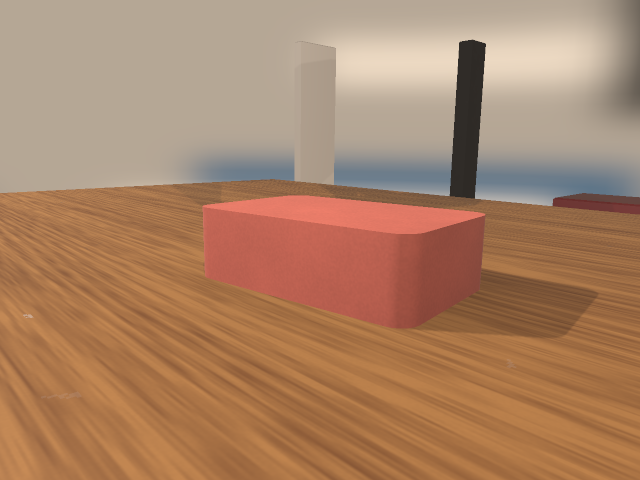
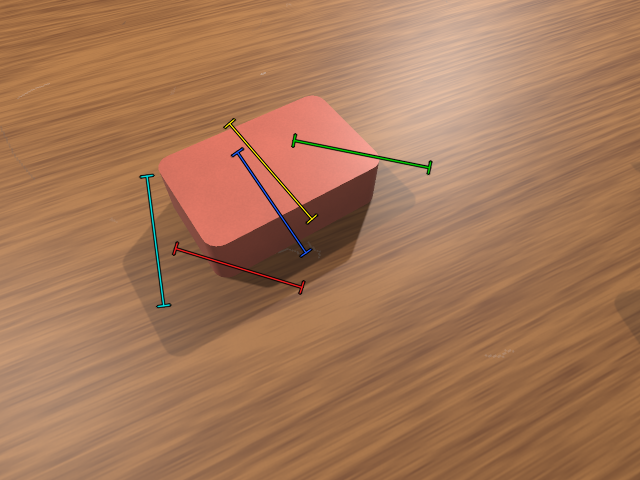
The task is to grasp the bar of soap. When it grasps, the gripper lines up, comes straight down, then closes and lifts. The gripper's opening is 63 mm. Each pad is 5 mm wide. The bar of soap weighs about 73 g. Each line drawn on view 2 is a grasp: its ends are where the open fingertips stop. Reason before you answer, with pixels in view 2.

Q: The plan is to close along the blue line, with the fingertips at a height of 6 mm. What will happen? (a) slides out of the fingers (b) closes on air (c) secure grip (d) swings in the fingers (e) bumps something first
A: Open fingertips: (237, 152) and (305, 252)
Way in: clear.
The fingers overlap it by 17 mm from their tips.
Width at the pads: 51 mm
Once gripped, the pads press on it head-on.
Weight: about 73 g
Center of mass: (272, 180), 4 mm horizontally from the middle of where it's gripped
The pads can hold that.
Answer: c
